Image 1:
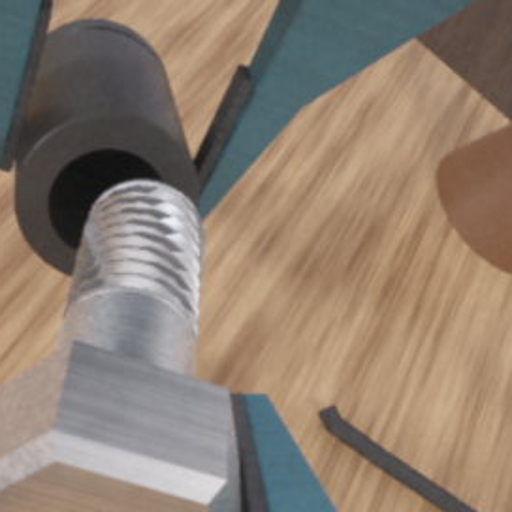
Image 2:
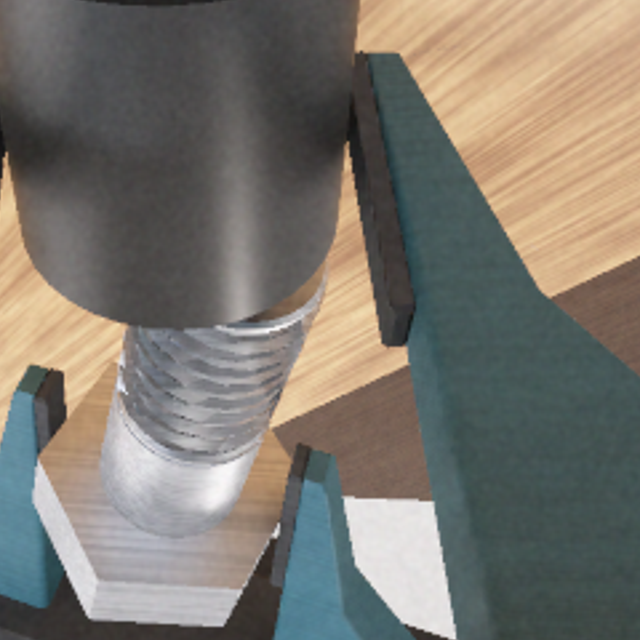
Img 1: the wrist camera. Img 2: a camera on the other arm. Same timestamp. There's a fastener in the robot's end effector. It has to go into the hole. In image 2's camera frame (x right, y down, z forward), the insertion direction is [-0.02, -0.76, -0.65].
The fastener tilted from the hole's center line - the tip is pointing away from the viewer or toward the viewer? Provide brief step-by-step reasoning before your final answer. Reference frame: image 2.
Tip at [238, 247]
50 mm back along its center line: [169, 474]
If it were straight, that would be at [235, 503]
The difference has a component of 25.3 px away from the viewer
At about 6.75 px/mm, that's 25.3 / 6.75 = 3.7 mm
Its back end leans asin(3.7 / 50) = 4° that way, so its tip points toward the viewer
Final answer: toward
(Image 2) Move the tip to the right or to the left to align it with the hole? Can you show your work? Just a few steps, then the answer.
Tip at [238, 247], hole at [179, 206]
Gap along the axis ≈ 5.7 mm
Pushed straight in, it lands at [239, 208]
Its miss has a component of 60.4 px to the right
Scale that way ≈ 10.08 px/mm
Offset = 60.4 / 10.08 = 6.0 mm
Final answer: left
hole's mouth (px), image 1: [108, 206]
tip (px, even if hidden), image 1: [145, 231]
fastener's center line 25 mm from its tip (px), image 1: [129, 329]
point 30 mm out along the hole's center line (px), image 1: [122, 318]
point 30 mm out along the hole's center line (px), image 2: [186, 386]
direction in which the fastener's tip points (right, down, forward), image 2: [0.15, -0.69, -0.70]
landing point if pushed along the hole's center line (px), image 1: [142, 213]
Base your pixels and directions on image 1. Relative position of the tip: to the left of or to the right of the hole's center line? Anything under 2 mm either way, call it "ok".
right
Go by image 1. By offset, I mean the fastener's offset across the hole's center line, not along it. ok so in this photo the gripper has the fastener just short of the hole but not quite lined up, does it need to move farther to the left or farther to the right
farther to the left
